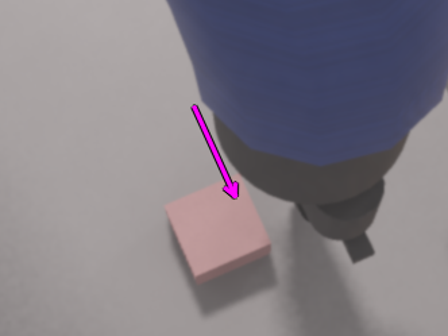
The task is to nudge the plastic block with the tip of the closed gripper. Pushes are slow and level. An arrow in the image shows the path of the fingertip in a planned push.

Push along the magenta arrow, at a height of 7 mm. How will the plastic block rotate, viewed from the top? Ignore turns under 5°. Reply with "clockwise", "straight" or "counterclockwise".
clockwise
